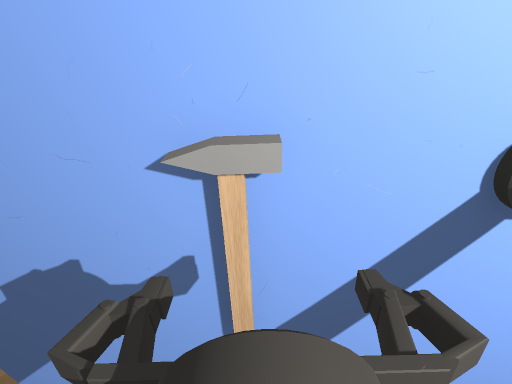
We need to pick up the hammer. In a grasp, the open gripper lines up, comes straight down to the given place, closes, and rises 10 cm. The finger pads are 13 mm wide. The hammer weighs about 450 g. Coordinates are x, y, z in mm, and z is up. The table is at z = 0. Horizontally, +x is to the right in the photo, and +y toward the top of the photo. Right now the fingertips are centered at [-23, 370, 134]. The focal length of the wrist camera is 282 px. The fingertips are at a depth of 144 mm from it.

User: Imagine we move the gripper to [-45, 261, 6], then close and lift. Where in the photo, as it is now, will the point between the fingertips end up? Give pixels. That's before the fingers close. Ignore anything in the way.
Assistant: [238, 270]

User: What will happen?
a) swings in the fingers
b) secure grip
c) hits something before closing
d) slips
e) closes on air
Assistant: a
